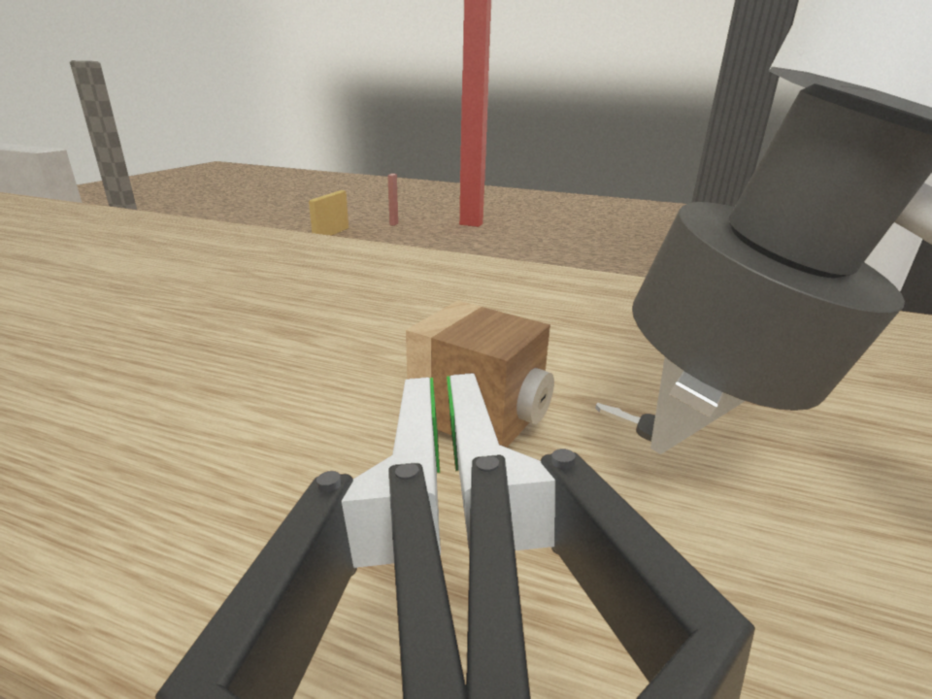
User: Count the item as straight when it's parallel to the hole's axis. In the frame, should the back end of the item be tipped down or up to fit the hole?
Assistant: up
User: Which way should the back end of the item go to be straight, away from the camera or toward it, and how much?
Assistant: Toward the camera, 5.7 degrees.
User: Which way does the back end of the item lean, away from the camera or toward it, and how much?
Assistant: Away from the camera, 5.7 degrees.
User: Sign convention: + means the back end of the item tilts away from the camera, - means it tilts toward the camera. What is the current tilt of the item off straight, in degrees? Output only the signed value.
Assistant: +5.7
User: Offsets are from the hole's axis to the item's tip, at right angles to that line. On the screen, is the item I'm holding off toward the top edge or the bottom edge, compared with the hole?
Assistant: top
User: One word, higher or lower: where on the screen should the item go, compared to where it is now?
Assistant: lower
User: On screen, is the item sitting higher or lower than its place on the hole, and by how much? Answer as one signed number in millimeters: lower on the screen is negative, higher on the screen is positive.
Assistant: +5.0 mm
